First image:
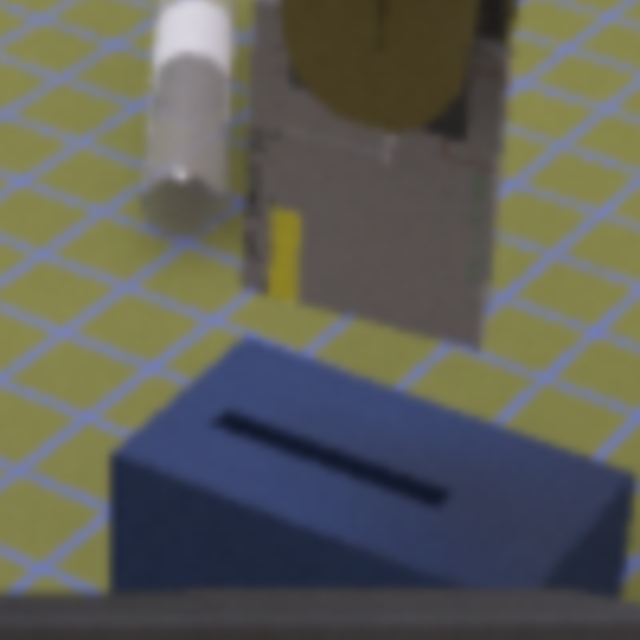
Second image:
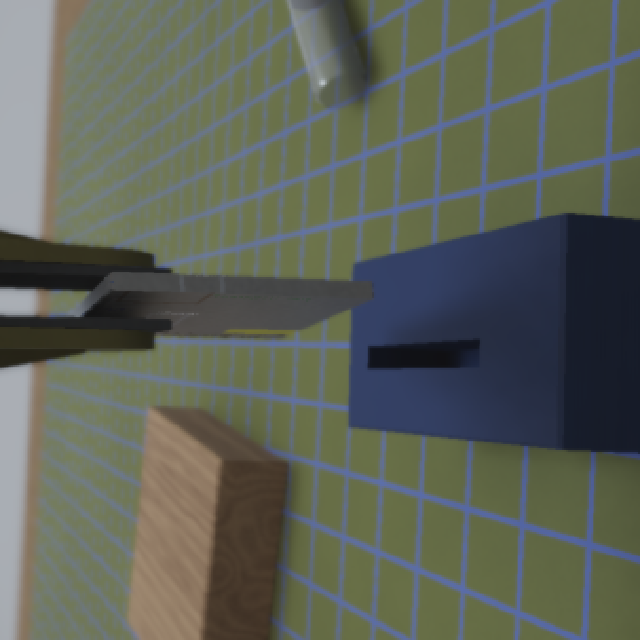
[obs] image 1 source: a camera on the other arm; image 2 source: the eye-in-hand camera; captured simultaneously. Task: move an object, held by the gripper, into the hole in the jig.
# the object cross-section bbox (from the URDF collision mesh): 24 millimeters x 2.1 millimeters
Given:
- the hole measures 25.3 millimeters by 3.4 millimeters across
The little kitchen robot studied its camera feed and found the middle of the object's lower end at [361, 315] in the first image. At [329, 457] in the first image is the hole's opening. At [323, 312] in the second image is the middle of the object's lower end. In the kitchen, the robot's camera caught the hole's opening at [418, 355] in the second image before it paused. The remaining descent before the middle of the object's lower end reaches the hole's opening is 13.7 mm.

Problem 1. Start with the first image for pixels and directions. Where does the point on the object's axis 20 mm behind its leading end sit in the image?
[374, 135]
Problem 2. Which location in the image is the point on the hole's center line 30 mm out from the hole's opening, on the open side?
[346, 187]
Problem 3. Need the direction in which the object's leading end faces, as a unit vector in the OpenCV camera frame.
[-0.06, 0.83, 0.56]
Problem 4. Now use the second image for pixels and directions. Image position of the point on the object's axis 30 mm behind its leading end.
[99, 306]
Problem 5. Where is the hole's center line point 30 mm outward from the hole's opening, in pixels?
[202, 342]
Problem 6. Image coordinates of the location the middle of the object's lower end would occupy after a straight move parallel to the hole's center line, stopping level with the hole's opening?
[419, 319]
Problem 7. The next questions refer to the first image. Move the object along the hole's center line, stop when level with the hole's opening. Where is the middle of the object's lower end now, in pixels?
[353, 434]
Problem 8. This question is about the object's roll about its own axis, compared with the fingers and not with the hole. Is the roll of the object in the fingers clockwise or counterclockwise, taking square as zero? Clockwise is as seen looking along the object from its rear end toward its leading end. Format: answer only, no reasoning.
Counterclockwise
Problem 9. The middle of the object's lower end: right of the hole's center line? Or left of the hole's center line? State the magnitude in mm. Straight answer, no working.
Right, 2.2 mm
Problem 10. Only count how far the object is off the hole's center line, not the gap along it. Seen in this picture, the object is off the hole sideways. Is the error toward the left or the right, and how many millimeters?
Toward the right, 2.2 mm
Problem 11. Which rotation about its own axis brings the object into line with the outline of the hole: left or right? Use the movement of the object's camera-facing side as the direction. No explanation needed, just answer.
Left
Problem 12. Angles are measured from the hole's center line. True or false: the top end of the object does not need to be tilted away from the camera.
False
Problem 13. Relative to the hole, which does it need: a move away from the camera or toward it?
toward
